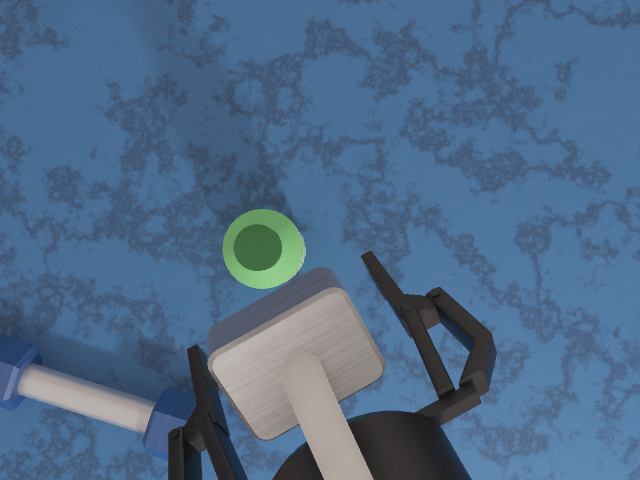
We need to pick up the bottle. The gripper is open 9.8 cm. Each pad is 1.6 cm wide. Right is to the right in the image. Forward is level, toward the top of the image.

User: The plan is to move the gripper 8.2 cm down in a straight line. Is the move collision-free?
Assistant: Yes.
